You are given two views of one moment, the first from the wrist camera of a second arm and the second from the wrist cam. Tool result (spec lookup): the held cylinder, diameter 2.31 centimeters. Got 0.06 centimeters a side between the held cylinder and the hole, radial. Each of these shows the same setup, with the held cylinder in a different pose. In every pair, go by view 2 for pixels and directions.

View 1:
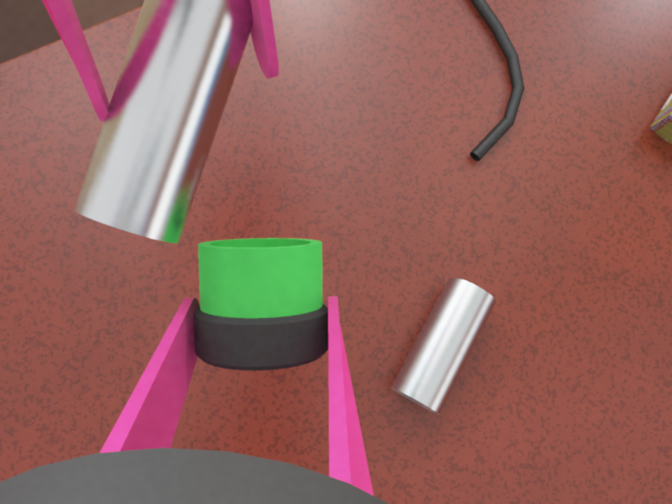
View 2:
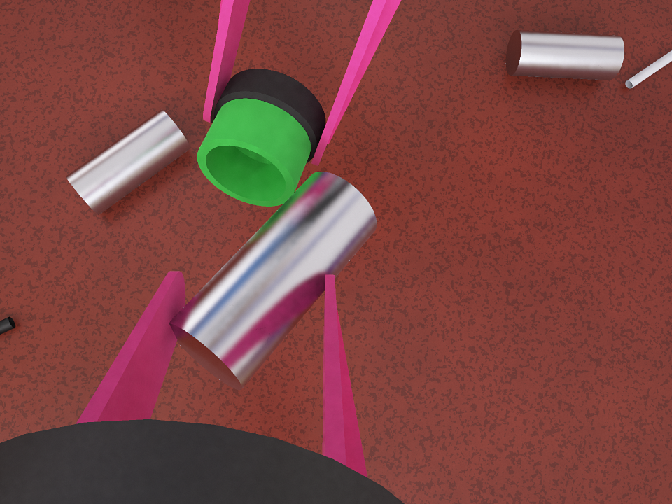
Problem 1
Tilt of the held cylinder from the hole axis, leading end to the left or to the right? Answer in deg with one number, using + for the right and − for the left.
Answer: 19
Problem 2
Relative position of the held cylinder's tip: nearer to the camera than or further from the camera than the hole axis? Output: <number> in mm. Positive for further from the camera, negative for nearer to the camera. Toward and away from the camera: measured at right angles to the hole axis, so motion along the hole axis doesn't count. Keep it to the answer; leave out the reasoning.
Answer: -12
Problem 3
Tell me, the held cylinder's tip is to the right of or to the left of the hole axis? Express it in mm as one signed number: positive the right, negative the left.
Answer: 28
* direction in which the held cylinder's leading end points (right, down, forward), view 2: [0.59, -0.69, 0.42]

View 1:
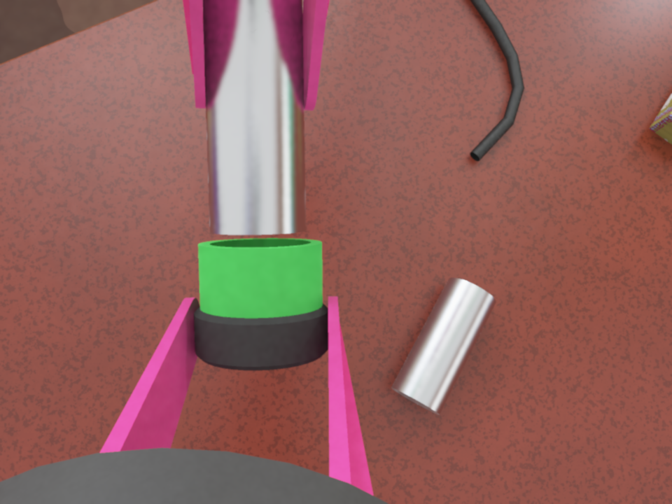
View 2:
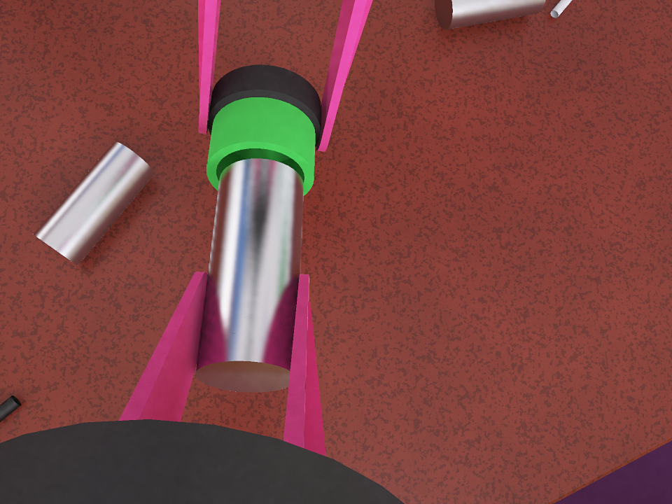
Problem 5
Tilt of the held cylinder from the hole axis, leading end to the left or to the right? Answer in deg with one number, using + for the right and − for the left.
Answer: 0
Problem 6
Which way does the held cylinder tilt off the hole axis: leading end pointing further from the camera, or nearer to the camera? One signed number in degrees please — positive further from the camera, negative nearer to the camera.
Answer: 0
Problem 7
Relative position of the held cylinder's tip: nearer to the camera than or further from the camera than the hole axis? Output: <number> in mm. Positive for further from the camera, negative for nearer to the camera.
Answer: 0
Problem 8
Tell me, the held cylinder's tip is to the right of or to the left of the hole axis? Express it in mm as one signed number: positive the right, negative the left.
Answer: 1
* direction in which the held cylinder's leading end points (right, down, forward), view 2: [0.00, -0.87, 0.49]

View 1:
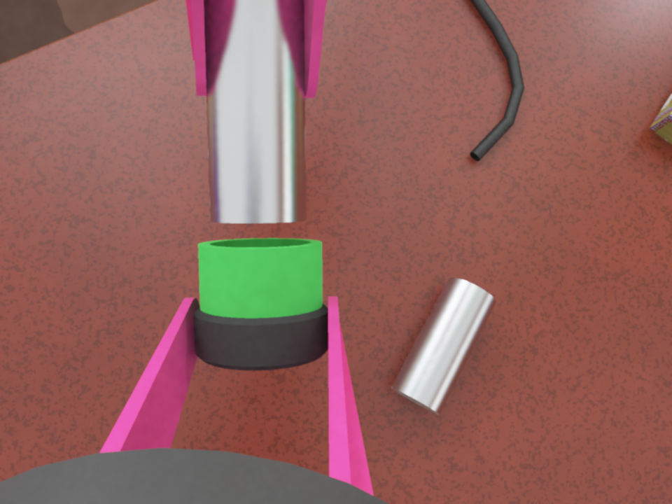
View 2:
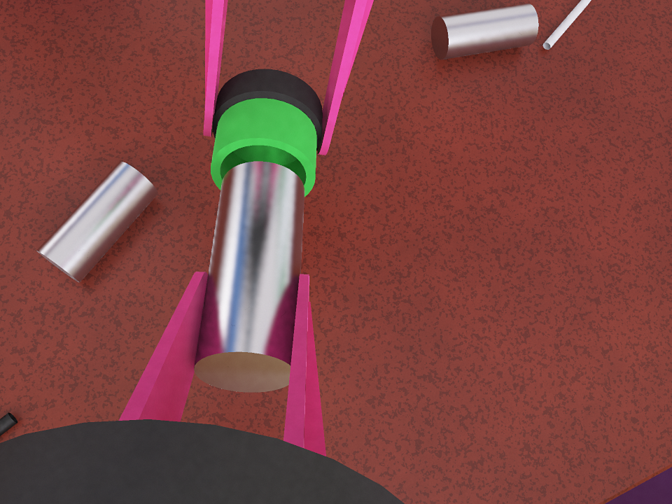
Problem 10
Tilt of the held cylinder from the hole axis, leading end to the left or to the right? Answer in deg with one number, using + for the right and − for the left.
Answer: 0
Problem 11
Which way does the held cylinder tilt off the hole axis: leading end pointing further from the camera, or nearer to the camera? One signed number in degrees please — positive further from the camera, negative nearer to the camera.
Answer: 0
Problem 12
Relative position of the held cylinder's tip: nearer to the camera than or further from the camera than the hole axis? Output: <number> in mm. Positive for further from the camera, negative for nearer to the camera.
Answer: 0
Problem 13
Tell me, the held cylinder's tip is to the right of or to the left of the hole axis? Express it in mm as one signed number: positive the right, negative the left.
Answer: 0
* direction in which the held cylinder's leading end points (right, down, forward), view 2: [0.01, -0.82, 0.57]

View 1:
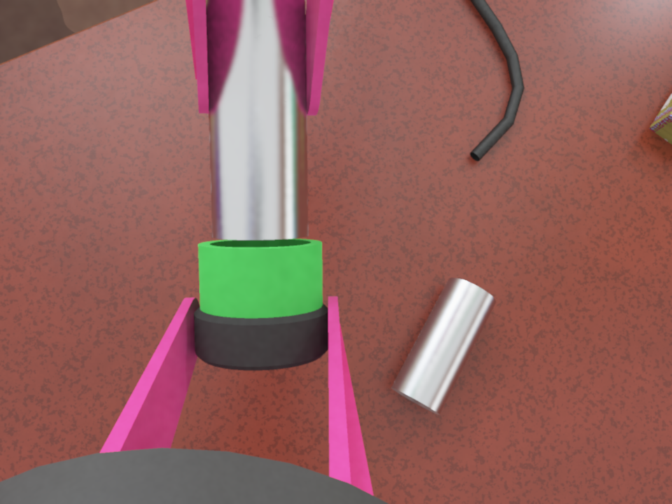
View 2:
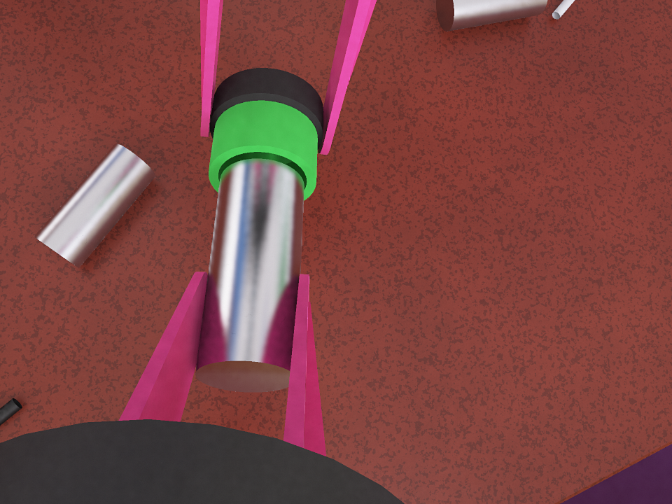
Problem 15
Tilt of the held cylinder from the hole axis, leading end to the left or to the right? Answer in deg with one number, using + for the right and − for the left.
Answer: 0
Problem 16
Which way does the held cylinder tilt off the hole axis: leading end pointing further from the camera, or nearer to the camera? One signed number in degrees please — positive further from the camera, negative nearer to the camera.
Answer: 0
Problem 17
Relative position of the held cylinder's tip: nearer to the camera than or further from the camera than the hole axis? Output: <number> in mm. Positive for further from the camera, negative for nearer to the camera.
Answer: 0
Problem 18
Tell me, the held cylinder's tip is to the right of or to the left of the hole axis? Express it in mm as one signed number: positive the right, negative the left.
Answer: 0
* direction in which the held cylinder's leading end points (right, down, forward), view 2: [0.01, -0.87, 0.50]

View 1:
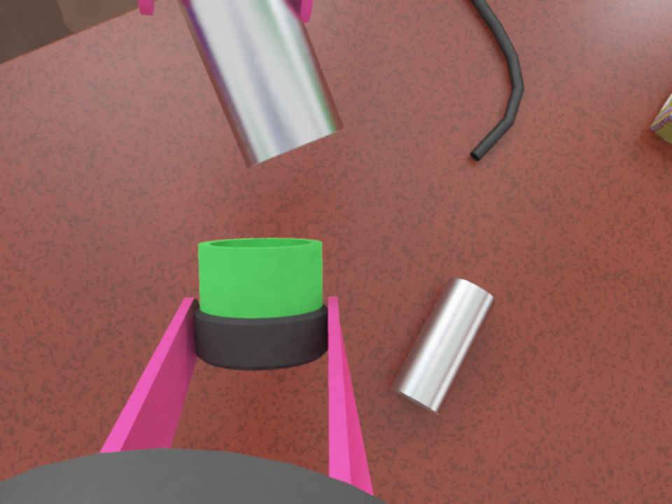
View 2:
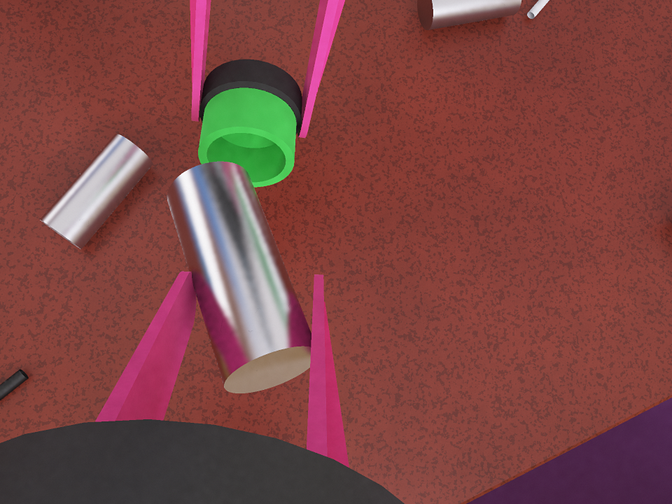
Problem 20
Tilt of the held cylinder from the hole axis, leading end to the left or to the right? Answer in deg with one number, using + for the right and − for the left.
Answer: -21
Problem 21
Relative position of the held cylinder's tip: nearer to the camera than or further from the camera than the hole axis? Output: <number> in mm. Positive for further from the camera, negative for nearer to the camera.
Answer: -12
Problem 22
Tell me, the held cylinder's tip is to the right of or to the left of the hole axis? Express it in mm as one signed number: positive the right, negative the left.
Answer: -9
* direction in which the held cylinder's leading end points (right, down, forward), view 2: [-0.36, -0.81, 0.46]

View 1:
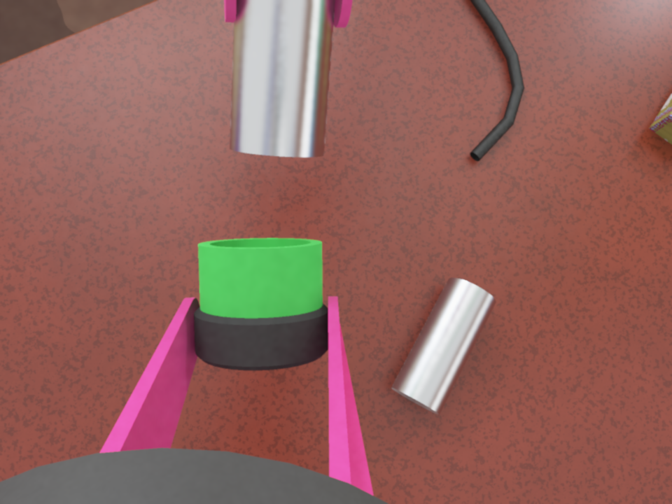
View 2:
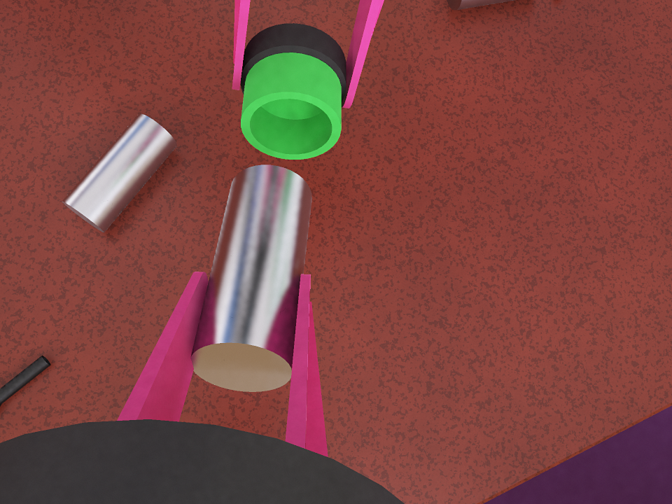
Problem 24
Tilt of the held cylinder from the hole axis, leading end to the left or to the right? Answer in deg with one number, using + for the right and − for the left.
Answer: 4
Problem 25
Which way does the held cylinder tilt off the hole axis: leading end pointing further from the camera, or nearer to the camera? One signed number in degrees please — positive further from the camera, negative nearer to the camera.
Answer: 9
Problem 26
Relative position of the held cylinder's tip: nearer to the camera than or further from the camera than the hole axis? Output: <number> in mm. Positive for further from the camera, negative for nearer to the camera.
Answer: 3
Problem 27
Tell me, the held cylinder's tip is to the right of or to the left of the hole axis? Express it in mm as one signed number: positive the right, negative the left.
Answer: -4
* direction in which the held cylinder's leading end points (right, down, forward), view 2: [0.06, -0.78, 0.63]
